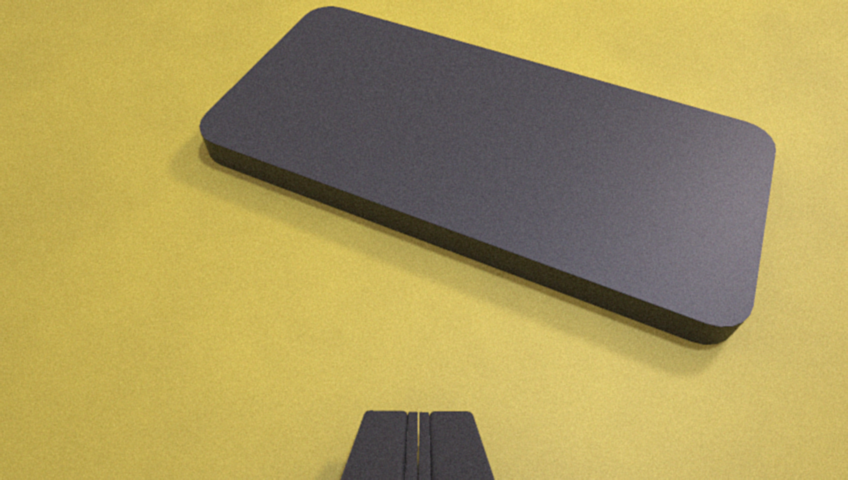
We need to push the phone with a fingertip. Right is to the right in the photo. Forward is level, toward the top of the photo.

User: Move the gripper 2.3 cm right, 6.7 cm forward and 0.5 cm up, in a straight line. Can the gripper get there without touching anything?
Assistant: No

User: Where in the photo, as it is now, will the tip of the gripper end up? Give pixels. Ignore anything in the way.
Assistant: (502, 187)

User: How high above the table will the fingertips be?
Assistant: 1.0 cm

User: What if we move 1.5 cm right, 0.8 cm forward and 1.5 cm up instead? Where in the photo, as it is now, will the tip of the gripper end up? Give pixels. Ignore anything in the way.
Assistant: (492, 373)
